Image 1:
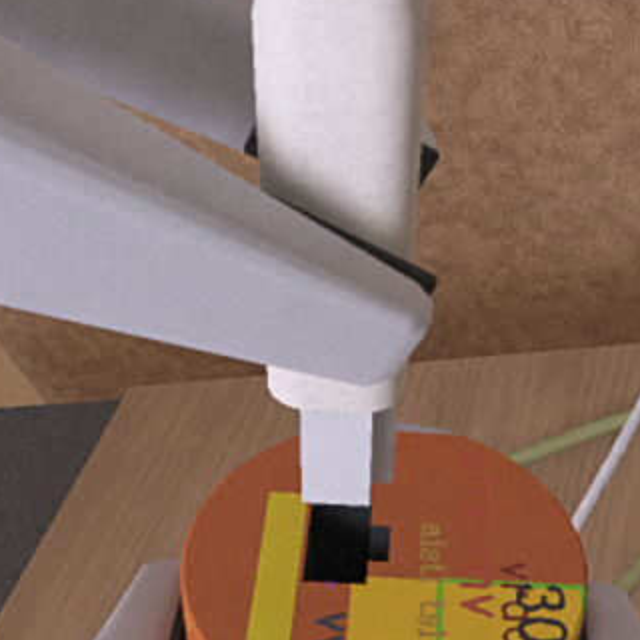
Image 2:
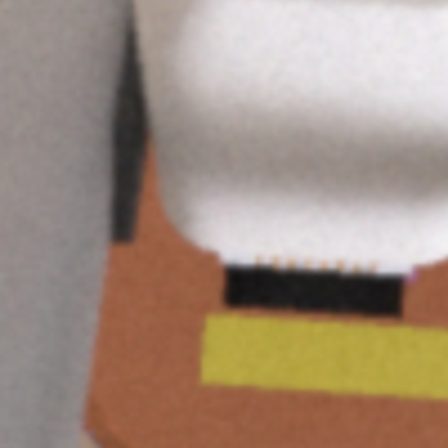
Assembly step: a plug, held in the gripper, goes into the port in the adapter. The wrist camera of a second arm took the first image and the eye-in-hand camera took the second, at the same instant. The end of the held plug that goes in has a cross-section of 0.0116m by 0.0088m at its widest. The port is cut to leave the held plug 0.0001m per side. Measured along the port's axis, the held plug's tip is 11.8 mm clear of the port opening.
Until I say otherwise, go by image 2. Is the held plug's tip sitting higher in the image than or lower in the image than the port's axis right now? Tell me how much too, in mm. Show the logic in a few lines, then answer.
Tip at x=319, y=215, port at x=316, y=260
Gap along the axis ≈ 11.8 mm
Pushed straight in, it lands at x=316, y=260
Its miss has a component of 0.3 px toward the top of the picture
Scale that way ≈ 15.24 px/mm
Offset = 0.3 / 15.24 = 0.0 mm
So: 0.0 mm
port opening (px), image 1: x=338, y=541
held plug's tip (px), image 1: x=339, y=464
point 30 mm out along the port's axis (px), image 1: x=341, y=324
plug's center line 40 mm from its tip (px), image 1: x=343, y=108
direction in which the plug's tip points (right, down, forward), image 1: [-0.05, 0.73, 0.68]
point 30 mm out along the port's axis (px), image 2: x=325, y=135
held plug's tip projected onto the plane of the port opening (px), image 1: x=338, y=541

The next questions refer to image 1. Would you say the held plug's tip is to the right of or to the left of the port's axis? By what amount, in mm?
0.0 mm

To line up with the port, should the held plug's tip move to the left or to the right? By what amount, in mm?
0.0 mm
